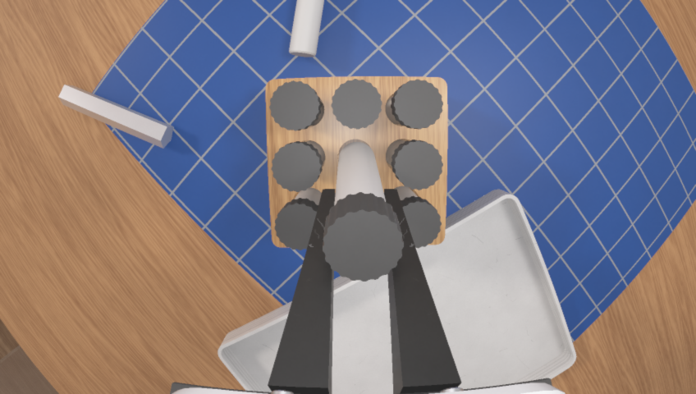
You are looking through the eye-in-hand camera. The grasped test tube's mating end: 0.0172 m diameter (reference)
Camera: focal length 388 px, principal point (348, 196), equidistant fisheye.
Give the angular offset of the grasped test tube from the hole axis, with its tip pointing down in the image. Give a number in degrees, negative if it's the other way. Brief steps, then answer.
Tip at (356, 158)
50 mm back along its center line: (359, 195)
If it were straight, that would be at (359, 171)
The difference has a component of 24.9 px down in the image
At about 2.81 px/mm, that's 24.9 / 2.81 = 8.9 mm
Its tail end leans asin(8.9 / 50) = 10° that way, so its tip points up in the image
Answer: -10

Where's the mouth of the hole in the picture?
(355, 156)

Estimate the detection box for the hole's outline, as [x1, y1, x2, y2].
[337, 139, 373, 174]

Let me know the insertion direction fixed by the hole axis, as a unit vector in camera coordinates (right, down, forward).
[0.00, -0.18, 0.98]

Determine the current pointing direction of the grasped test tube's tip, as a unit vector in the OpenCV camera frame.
[0.00, -0.35, 0.94]

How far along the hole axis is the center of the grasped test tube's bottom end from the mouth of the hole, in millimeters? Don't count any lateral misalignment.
Can't tell exactly from nearly end-on: roughly 13 to 35 mm. A look from the side would help.
